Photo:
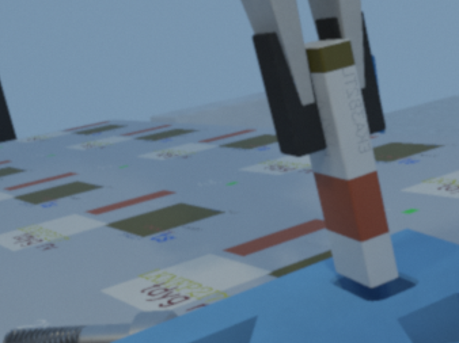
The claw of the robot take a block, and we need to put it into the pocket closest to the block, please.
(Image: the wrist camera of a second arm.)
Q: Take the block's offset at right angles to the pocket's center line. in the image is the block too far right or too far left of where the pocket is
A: too far left
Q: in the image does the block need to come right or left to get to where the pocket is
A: right
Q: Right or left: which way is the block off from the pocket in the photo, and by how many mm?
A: Left, 1 mm
